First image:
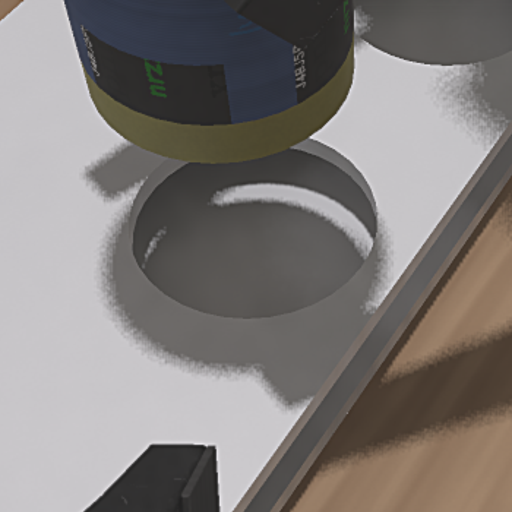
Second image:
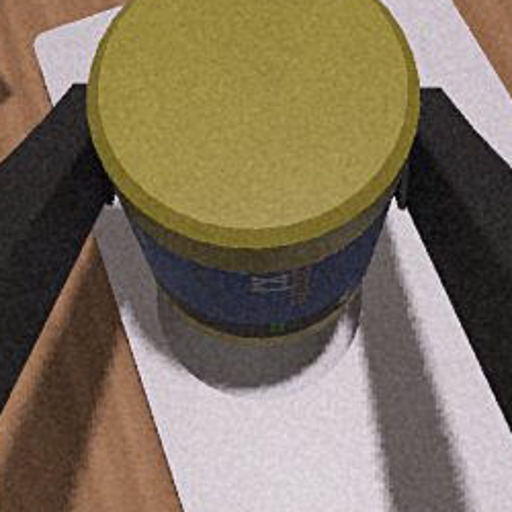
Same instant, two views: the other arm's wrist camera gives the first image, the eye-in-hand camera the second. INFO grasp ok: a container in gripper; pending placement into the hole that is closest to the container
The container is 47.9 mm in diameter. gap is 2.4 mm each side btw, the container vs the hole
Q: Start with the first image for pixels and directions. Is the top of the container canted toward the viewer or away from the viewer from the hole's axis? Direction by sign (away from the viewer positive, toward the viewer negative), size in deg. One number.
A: 0

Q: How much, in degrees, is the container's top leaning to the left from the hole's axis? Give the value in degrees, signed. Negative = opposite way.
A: 0
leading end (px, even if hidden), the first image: (223, 74)
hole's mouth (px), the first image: (253, 218)
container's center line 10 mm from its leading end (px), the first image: (216, 30)
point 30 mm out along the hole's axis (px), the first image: (239, 113)
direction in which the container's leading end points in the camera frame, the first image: [-0.04, 0.53, 0.85]
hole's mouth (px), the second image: (258, 289)
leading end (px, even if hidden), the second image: (259, 232)
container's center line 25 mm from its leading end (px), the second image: (257, 192)
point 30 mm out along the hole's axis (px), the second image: (257, 255)
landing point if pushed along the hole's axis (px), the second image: (260, 281)
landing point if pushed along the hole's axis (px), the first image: (245, 221)
